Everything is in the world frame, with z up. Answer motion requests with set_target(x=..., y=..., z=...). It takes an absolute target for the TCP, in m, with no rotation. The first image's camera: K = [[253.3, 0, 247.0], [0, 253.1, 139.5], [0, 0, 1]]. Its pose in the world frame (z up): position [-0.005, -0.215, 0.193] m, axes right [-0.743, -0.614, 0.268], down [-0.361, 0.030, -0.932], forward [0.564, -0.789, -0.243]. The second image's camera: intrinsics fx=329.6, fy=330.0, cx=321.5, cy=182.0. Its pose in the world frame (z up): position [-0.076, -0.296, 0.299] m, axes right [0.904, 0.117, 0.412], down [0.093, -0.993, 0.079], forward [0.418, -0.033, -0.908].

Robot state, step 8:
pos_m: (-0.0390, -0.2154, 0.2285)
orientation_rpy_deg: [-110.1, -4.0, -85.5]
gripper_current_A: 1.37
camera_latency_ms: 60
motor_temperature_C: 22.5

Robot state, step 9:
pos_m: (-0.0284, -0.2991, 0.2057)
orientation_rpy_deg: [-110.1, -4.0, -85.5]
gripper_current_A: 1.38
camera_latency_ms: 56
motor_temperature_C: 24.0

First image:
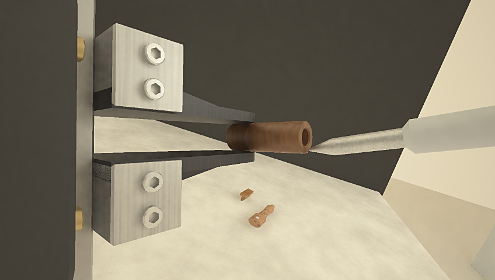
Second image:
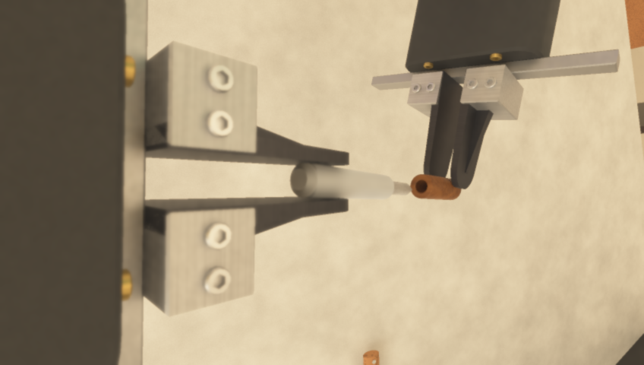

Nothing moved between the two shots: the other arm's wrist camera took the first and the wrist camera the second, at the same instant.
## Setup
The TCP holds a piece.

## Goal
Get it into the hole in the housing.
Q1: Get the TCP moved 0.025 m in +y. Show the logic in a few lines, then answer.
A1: Now at (-0.0284, -0.2991, 0.2057)
Move by (0.0000, 0.0250, 0.0000)
x: -0.0284 + 0.0000 = -0.0284
y: -0.2991 + 0.0250 = -0.2741
z: 0.2057 + 0.0000 = 0.2057
Final answer: set_target(x=-0.0284, y=-0.2741, z=0.2057)
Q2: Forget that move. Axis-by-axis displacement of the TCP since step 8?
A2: (0.0106, -0.0837, -0.0228)
